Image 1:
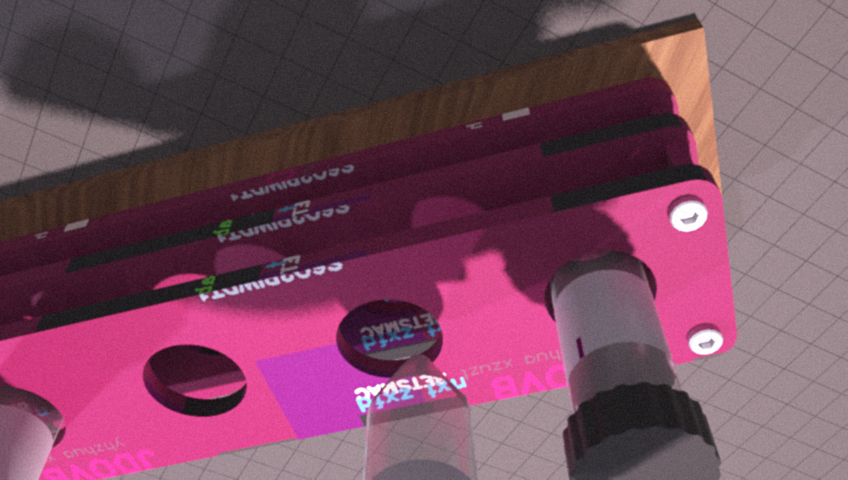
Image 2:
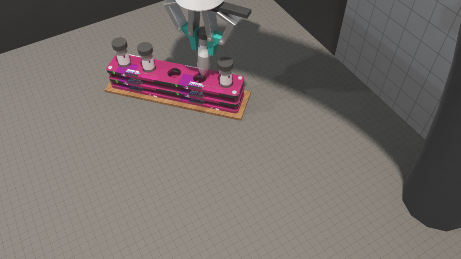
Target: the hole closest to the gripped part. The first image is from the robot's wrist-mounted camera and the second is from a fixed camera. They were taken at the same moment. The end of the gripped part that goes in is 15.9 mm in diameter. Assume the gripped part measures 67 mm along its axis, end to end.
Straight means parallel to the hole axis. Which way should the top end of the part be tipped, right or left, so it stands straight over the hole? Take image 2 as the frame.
It should be tipped left.
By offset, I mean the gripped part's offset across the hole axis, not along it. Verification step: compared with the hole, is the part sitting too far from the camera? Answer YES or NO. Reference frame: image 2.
NO
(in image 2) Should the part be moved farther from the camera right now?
Yes
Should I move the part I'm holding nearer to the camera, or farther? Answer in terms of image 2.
I should move it farther.
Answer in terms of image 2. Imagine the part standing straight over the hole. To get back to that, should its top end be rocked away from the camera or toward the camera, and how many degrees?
Toward the camera, 7.3 degrees.
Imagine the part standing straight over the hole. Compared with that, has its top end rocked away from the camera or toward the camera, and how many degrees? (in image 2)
Away from the camera, 7.3 degrees.
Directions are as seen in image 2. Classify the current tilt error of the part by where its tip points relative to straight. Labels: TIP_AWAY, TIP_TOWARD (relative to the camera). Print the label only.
TIP_TOWARD
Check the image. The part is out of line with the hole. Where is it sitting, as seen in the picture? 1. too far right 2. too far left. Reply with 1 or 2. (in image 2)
1
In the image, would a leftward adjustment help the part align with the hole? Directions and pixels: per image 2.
Yes
